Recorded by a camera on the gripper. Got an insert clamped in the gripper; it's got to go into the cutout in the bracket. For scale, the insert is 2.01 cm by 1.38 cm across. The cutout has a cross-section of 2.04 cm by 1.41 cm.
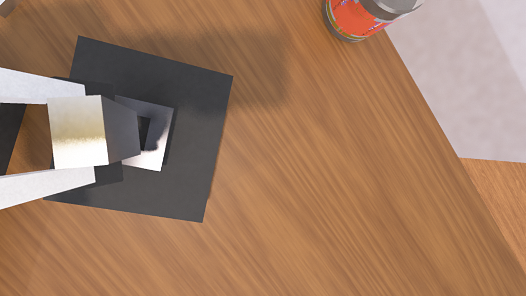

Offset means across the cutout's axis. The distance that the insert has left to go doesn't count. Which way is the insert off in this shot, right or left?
It's off to the right.
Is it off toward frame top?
No
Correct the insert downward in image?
No
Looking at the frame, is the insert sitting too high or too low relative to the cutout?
Too low
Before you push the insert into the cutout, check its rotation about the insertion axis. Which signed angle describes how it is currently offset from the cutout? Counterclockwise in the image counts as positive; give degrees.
+17°
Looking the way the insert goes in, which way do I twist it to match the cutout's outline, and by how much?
Clockwise, 17°
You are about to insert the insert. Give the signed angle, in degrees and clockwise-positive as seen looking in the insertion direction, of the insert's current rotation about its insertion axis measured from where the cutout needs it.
-17°
